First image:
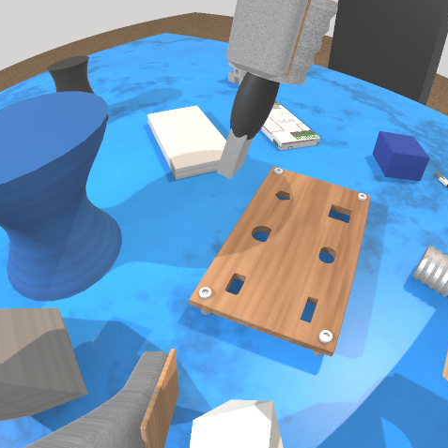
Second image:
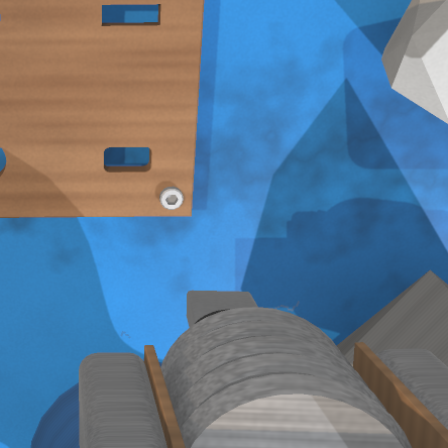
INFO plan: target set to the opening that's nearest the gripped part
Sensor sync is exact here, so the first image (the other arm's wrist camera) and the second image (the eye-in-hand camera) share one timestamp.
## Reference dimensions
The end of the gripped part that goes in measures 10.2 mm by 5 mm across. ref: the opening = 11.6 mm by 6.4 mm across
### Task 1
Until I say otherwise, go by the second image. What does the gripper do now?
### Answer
Tilt the gripped part's back end 15° away from the viewer, pivoting on its tip. Shift the gripped part 8.3 mm to the left and 3.5 mm toward the viewer. Then push it straight in.

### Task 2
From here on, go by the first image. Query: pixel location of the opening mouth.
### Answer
[235, 283]

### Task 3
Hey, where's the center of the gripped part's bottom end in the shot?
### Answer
[229, 168]

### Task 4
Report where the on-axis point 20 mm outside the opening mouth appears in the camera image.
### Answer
[237, 253]

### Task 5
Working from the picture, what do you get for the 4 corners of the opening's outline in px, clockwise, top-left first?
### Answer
[234, 272], [247, 276], [237, 295], [224, 290]

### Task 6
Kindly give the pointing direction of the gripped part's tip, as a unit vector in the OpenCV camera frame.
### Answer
[-0.29, 0.60, 0.75]

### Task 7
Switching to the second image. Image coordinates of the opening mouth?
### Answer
[127, 159]

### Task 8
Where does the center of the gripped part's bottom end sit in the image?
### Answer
[218, 305]

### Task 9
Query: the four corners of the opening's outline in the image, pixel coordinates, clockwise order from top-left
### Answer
[104, 147], [151, 147], [150, 171], [103, 172]

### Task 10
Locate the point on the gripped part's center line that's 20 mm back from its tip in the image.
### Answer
[236, 348]

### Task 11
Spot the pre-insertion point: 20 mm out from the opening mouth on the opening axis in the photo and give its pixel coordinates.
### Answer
[135, 190]

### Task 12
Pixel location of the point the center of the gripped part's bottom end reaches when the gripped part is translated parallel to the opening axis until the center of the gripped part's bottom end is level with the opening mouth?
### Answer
[164, 162]

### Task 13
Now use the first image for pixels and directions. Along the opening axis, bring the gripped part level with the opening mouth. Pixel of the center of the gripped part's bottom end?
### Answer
[226, 297]
